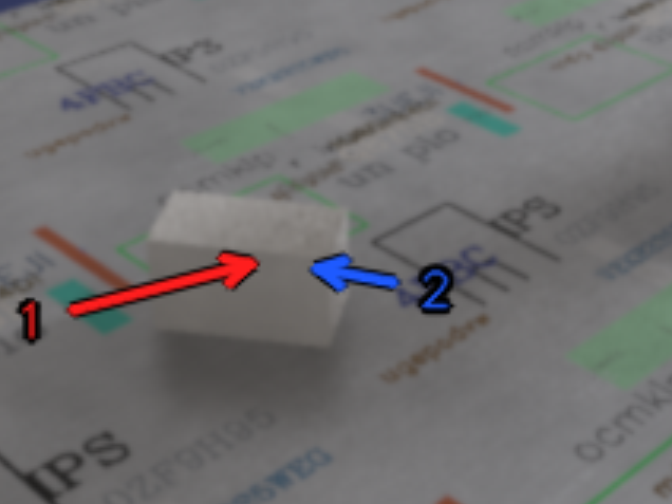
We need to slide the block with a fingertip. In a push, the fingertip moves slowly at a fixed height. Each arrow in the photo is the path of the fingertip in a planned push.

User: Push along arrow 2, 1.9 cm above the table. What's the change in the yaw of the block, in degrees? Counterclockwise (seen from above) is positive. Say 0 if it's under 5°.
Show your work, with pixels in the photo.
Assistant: The push goes from (393, 282) to (317, 268).
In the photo, it goes mostly left.
The center of mass is at (250, 268). Projected to the push's height, it's at (250, 255).
The push's line passes through the center of mass.
Pushing left, through the center of mass, slides it with almost no turn.
Answer: 0
